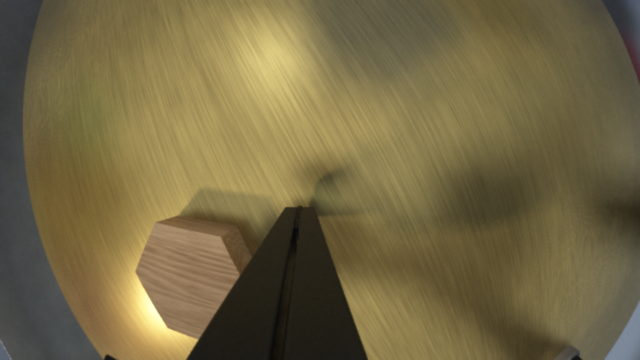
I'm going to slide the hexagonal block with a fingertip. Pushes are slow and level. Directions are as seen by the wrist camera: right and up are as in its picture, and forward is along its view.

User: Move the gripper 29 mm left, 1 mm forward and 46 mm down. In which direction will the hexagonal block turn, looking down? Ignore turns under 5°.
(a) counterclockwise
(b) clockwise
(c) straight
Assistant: b
